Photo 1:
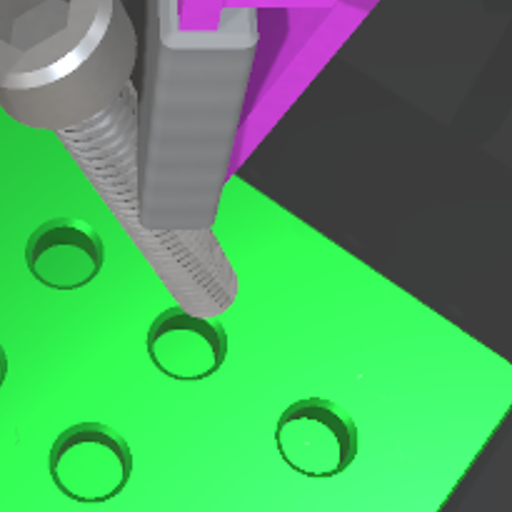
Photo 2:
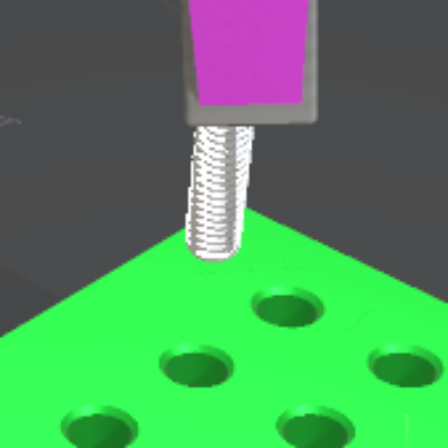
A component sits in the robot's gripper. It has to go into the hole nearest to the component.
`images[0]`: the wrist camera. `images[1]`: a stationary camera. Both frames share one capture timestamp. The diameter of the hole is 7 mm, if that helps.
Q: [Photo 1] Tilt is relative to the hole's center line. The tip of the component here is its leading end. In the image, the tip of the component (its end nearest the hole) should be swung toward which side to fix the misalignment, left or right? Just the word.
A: left

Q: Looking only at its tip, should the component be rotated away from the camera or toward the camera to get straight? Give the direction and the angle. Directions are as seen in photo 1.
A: Toward the camera, 7°

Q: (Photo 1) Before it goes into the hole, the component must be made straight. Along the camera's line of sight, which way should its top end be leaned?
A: Away from the camera
